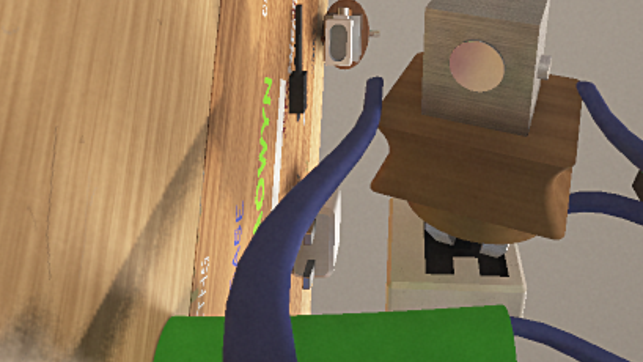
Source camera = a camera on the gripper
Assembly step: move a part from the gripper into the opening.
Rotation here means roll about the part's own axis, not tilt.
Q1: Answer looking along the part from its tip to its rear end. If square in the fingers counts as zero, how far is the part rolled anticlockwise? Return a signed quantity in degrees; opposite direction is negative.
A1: 19.2
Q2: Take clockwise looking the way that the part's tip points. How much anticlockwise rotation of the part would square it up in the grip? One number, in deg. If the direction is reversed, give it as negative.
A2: 19.2
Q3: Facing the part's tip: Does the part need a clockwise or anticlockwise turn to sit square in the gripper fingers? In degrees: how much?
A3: 19.2° clockwise
